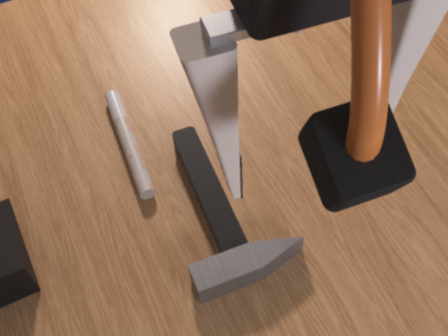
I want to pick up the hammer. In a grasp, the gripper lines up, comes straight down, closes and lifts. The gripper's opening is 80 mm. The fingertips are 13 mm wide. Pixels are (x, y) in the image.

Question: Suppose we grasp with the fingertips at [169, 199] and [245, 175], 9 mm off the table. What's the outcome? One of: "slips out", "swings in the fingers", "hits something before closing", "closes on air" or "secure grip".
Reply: swings in the fingers
